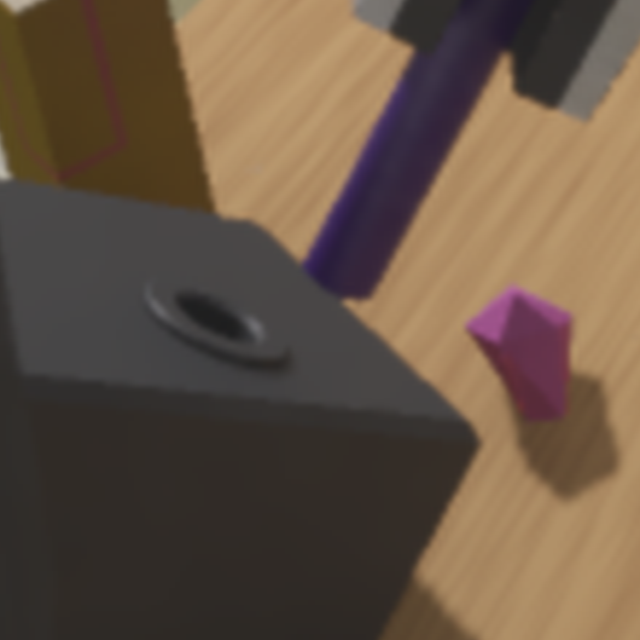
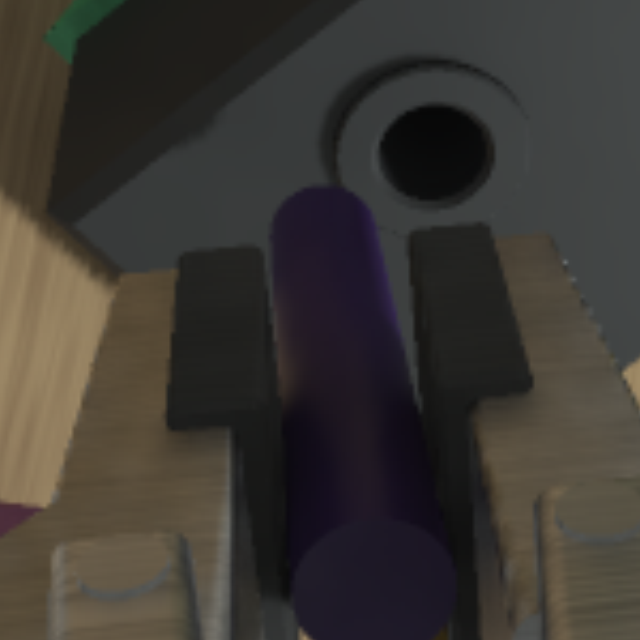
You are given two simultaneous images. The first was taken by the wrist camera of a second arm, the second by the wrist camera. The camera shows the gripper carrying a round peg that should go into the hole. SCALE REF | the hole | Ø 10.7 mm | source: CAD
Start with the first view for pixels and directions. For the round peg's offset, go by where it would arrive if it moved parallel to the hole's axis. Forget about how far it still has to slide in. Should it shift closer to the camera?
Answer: Yes
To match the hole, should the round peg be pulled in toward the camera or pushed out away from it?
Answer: Pulled in
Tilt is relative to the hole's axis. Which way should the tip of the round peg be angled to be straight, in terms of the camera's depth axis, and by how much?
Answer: Toward the camera, 11°
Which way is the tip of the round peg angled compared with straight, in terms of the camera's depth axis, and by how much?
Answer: Away from the camera, 11°
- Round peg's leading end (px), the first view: (339, 276)
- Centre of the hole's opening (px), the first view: (219, 317)
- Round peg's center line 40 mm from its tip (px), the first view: (480, 12)
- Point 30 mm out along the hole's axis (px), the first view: (324, 106)
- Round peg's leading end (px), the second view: (323, 235)
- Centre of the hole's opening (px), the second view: (433, 157)
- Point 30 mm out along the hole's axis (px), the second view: (469, 333)
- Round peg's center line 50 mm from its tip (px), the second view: (361, 501)
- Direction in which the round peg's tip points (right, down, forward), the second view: [-0.13, -0.33, 0.93]
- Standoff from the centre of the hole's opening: 10.6 mm
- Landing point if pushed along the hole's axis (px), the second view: (318, 178)
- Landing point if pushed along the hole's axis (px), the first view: (302, 348)
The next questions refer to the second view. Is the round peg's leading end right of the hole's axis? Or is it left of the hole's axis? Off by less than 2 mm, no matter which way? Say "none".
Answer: Left
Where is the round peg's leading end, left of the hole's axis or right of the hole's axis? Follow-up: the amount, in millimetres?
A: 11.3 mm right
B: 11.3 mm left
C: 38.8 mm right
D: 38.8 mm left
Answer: B
